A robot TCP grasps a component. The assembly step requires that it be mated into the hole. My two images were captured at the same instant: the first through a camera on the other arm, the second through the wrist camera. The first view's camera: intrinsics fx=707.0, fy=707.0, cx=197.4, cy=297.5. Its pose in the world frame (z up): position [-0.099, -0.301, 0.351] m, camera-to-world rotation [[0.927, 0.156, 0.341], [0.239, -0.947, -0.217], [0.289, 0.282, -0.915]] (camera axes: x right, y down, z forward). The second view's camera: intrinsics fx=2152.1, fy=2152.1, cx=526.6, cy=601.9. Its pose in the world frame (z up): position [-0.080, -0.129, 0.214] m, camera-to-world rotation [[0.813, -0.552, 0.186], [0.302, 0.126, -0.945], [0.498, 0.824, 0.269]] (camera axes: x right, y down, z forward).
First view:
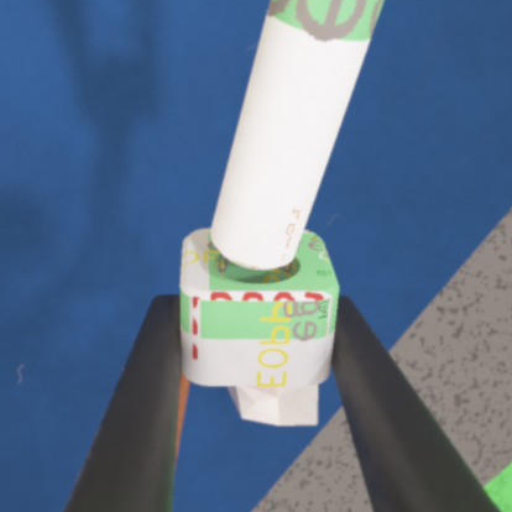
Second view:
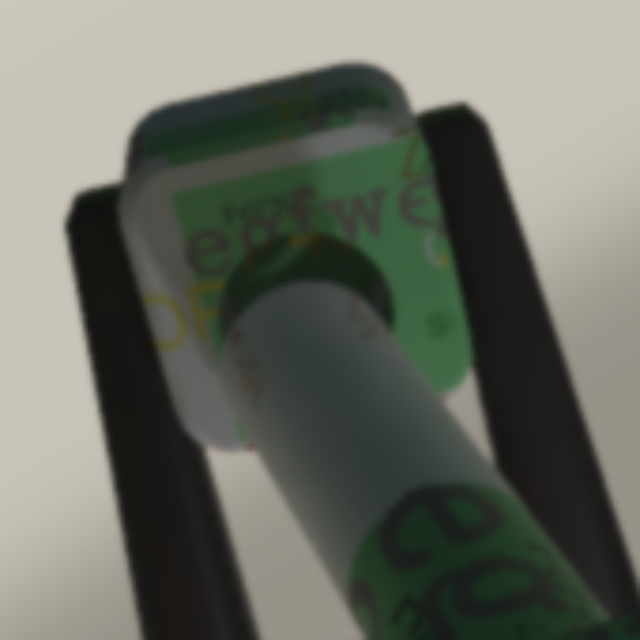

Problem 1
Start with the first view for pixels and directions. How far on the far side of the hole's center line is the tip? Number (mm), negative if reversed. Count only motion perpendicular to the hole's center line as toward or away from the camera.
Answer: -2.1
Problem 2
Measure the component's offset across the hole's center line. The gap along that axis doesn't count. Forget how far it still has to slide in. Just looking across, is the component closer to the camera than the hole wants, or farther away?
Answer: closer
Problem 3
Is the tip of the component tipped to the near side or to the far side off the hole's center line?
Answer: Far side
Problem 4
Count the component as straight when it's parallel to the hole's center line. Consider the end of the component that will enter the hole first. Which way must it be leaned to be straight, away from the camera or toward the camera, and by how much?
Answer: Toward the camera, 6.6°
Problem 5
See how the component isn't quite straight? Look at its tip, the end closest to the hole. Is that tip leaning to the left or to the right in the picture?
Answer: Left
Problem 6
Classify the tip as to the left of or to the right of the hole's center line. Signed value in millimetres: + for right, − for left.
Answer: -1.3
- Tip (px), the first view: x=250, y=249
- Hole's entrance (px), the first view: x=257, y=263
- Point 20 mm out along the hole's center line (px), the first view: x=261, y=156
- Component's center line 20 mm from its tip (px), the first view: x=281, y=146
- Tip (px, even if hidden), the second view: x=298, y=355
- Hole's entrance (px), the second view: x=307, y=316
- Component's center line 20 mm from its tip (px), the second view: x=366, y=455
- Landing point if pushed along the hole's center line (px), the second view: x=297, y=340
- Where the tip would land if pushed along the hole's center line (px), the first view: x=249, y=268
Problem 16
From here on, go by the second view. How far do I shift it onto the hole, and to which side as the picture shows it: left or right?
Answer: 1.2 mm to the right
